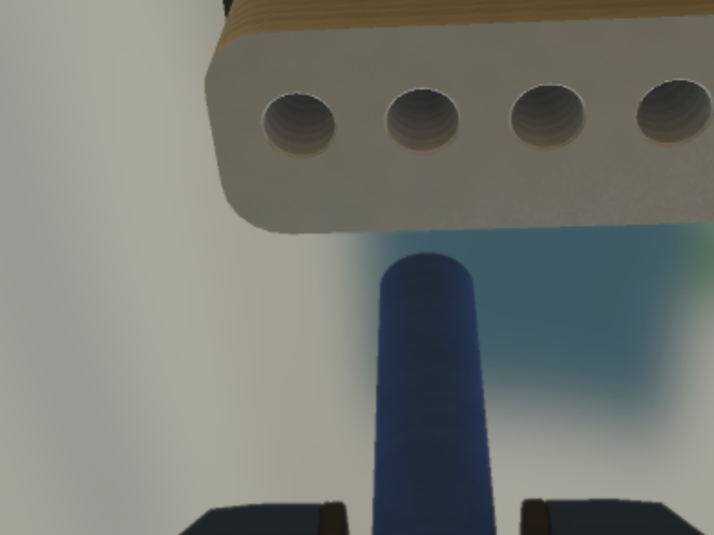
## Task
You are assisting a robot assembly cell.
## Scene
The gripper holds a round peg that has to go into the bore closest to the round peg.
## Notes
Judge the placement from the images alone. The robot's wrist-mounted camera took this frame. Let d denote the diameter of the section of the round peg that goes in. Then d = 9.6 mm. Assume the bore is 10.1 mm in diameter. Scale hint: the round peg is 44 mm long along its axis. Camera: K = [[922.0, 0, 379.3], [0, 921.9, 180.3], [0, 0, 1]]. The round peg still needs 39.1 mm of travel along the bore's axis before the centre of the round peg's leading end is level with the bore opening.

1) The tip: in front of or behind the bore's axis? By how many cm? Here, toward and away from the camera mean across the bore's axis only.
0.5 cm in front

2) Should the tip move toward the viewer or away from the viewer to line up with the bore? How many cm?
0.5 cm away
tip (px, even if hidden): (426, 280)
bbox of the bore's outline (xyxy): [386, 90, 458, 152]
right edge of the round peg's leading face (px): (460, 280)
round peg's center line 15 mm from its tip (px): (429, 391)
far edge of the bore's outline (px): (423, 152)
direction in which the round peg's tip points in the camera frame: [0.02, -0.57, 0.82]
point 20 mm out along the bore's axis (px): (425, 206)
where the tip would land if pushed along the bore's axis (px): (420, 93)
